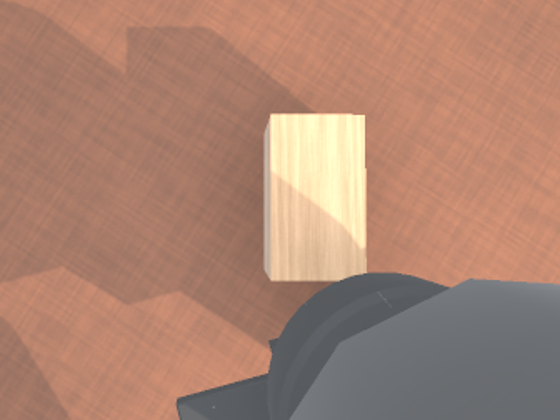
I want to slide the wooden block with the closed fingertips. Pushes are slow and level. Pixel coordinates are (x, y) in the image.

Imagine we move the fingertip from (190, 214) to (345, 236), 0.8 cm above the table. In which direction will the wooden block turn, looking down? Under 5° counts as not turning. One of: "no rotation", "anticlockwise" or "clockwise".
anticlockwise

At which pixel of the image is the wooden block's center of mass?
(309, 199)
